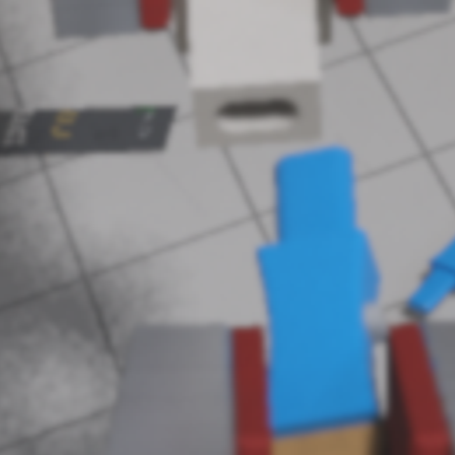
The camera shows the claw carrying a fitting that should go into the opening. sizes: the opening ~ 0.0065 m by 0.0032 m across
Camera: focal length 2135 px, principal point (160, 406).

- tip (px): (313, 161)
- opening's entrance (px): (257, 114)
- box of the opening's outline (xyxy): [215, 98, 299, 131]
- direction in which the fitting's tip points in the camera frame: [0.01, -0.80, 0.60]
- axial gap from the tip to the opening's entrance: 7.6 mm
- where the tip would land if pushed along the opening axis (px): (308, 90)
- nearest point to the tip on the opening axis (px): (261, 186)
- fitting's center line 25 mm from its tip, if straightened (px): (332, 431)
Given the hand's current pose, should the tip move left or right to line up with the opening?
left
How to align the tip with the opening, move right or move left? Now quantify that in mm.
left, 4.0 mm
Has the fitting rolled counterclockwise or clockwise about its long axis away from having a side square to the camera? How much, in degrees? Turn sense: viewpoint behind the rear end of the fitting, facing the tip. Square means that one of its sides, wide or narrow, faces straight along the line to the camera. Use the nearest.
counterclockwise, 11°
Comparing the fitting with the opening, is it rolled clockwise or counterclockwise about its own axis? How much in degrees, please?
counterclockwise, 12°
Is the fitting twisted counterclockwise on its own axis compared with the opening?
yes
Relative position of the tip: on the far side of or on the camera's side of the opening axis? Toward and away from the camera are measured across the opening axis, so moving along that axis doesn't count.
camera's side
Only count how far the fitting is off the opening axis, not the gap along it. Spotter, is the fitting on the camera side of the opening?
Yes
